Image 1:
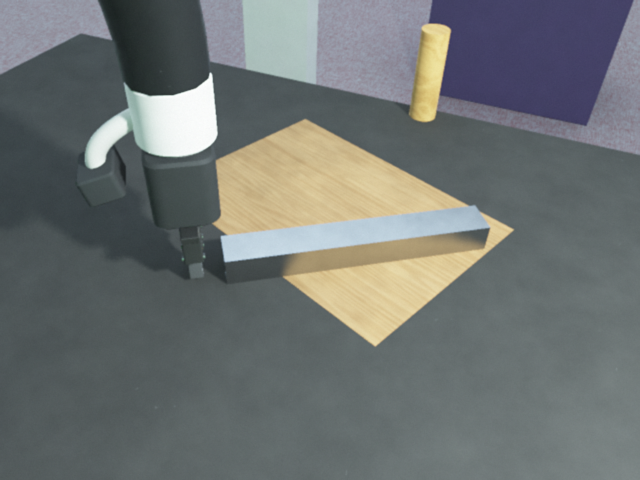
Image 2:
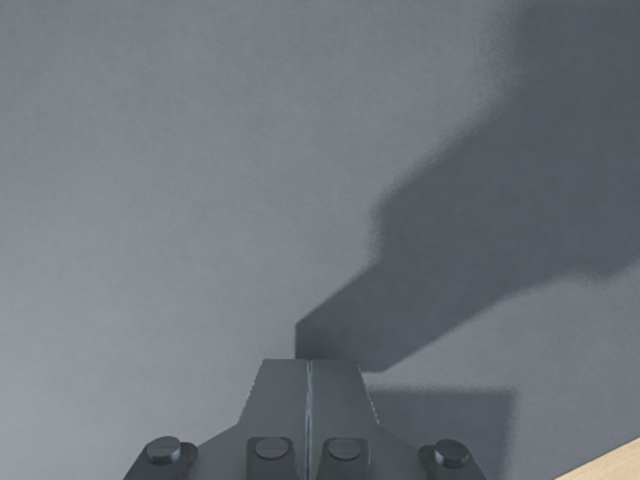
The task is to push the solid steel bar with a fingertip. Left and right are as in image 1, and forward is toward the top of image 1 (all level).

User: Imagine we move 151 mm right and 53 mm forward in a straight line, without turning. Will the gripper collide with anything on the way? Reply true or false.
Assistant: true
